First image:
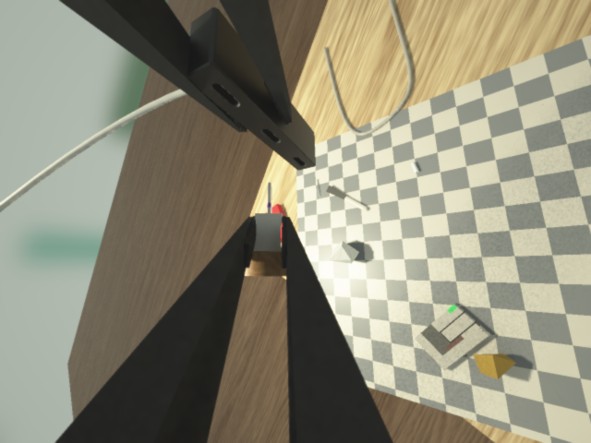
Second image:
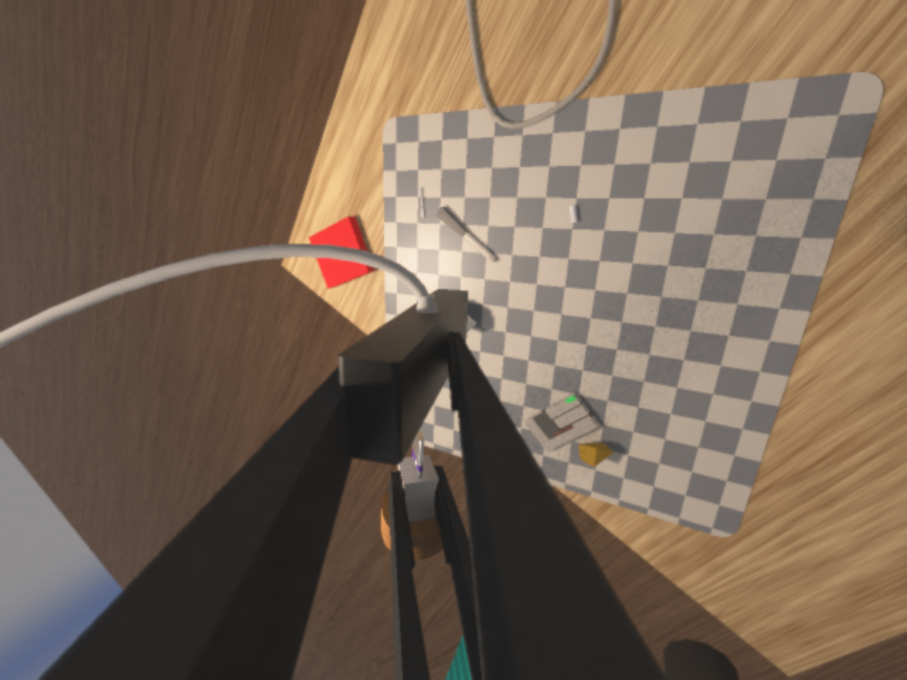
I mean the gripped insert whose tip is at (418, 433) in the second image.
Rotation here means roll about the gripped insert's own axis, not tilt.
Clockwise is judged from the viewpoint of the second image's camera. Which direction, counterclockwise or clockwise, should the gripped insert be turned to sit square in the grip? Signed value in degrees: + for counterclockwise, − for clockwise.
1
